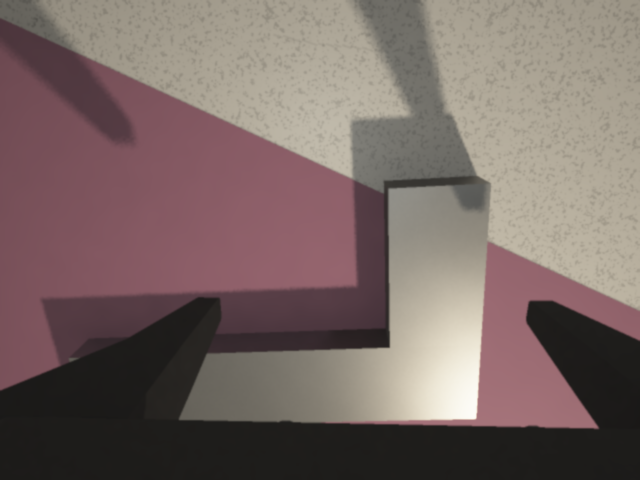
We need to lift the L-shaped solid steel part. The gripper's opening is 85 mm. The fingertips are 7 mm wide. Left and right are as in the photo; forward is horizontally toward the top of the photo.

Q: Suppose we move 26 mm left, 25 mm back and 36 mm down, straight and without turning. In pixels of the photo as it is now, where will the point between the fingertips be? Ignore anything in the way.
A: [292, 323]

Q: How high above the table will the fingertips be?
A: -4 mm

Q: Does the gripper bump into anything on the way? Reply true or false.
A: true
